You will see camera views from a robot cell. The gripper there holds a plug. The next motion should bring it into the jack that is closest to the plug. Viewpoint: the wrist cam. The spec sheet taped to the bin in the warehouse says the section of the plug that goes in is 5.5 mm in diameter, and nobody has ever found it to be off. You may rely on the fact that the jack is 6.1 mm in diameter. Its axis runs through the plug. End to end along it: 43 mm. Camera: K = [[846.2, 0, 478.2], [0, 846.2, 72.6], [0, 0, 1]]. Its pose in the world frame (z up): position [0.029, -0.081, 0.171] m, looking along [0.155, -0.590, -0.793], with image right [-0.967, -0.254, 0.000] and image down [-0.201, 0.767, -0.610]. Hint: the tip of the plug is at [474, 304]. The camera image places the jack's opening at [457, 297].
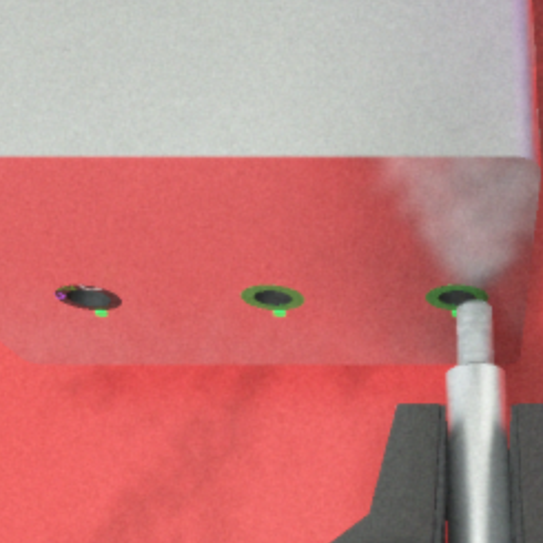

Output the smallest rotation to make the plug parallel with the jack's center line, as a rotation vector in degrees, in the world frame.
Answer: [-2, -1, -1]
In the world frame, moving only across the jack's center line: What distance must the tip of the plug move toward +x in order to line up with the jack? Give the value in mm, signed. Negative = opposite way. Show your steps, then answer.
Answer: Move to the right ≈ -2.7 mm, along [-0.97, -0.25, -0.02]
Move away from the viewer ≈ 1.6 mm, along [0.02, 0.00, -1.00]
x: -2.7 × -0.97 + 1.6 × 0.02 = 2.7 mm
Answer: 2.7
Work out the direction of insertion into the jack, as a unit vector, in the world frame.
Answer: [0.25, -0.97, 0.00]
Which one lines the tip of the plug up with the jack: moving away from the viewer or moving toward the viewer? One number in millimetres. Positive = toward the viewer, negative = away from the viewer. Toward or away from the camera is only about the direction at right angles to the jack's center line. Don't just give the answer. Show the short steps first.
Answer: Tip at [474, 304], jack at [457, 297]
Gap along the axis ≈ 1.8 mm
Pushed straight in, it lands at [474, 294]
Its miss has a component of 4.0 px toward the viewer
Scale that way ≈ 2.53 px/mm
Offset = 4.0 / 2.53 = 1.6 mm
Answer: -1.6
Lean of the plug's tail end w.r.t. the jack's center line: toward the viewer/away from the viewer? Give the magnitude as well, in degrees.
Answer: 2° toward
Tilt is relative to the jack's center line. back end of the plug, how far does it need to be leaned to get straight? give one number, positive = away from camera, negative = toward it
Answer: +2°
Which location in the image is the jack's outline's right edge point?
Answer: [476, 298]
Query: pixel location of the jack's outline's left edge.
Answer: [438, 297]
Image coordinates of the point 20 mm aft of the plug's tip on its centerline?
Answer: [477, 438]
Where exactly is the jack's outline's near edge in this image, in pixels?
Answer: [457, 290]
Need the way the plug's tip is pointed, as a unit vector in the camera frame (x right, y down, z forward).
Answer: [-0.02, -0.77, 0.64]
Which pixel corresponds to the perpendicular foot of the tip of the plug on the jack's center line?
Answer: [456, 308]
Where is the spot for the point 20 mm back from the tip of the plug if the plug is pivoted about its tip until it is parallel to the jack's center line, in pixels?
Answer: [474, 439]
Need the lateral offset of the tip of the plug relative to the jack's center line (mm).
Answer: 3.2
